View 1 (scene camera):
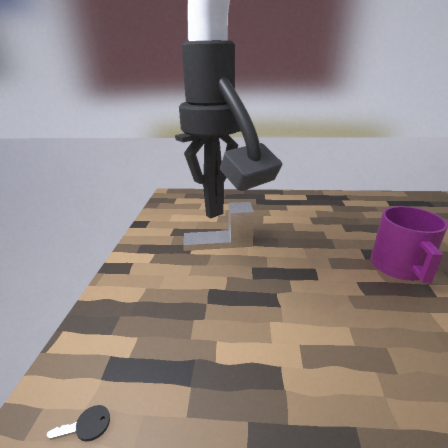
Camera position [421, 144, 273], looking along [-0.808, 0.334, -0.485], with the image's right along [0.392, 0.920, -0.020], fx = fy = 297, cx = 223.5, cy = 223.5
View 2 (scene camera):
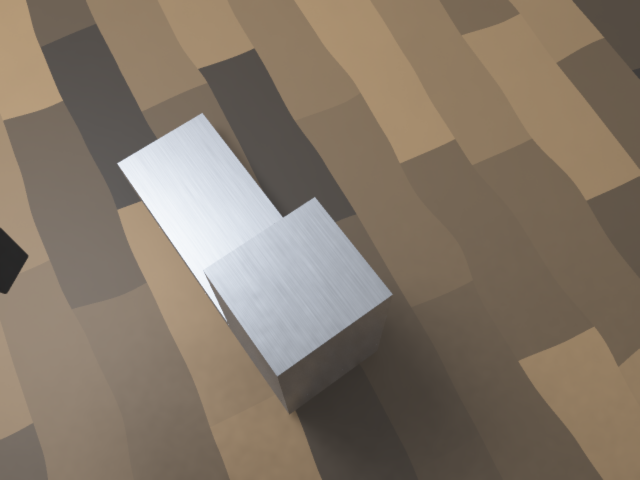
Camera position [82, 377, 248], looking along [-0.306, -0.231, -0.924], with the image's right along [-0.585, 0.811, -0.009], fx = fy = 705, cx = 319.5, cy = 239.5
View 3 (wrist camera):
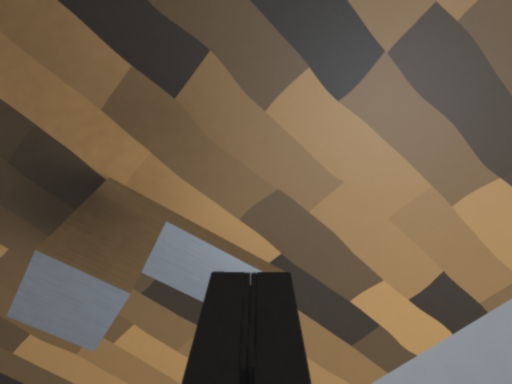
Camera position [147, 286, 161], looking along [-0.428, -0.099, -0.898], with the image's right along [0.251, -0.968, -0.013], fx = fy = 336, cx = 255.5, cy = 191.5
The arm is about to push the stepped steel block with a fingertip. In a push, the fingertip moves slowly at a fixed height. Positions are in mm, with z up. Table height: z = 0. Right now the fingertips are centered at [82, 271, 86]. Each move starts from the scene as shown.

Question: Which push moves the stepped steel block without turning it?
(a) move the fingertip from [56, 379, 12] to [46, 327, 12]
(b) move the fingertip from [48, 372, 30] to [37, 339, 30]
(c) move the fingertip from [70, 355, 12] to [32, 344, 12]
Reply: (b)
